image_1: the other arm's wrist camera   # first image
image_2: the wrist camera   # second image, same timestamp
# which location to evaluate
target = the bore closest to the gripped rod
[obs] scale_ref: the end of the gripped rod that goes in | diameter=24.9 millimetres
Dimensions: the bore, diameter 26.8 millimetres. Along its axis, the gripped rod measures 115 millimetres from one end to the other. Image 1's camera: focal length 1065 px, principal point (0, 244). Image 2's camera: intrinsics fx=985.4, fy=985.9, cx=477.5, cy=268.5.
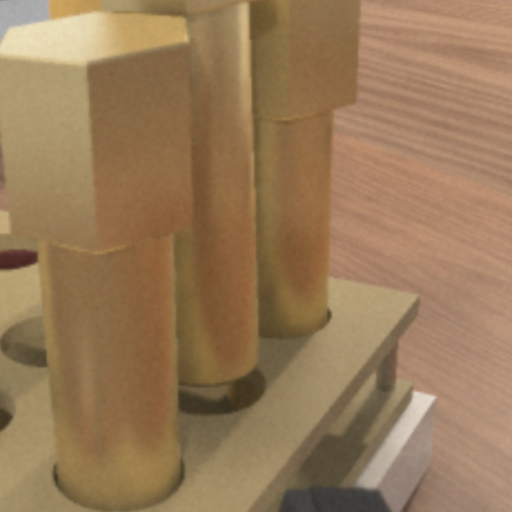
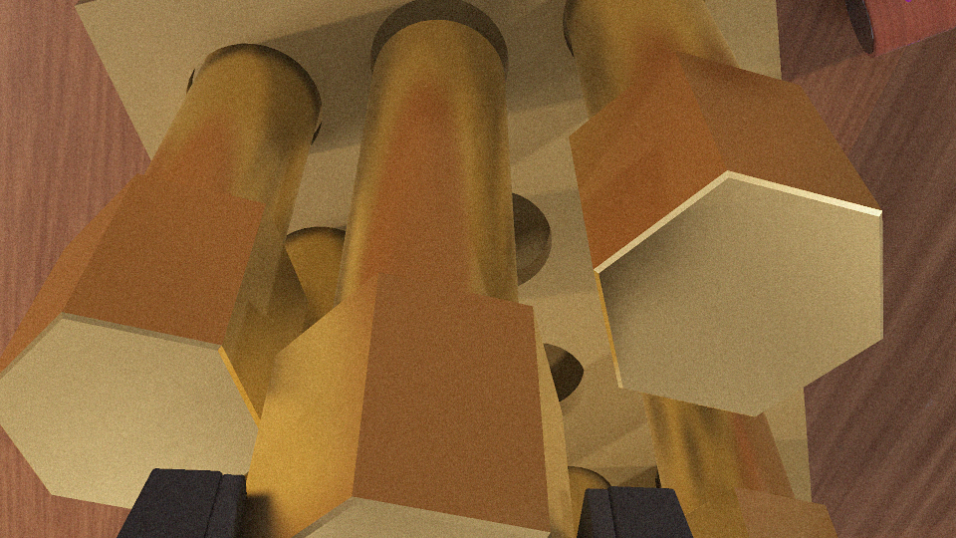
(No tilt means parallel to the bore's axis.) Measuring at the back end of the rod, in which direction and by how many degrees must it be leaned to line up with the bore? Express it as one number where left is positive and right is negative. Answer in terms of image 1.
-2°

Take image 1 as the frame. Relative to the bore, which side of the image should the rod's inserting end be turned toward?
Left

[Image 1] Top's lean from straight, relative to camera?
2° away from the camera.

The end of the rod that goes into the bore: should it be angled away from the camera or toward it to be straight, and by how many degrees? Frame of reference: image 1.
Away from the camera, 2°

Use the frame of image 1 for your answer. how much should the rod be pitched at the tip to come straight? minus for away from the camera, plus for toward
-2°
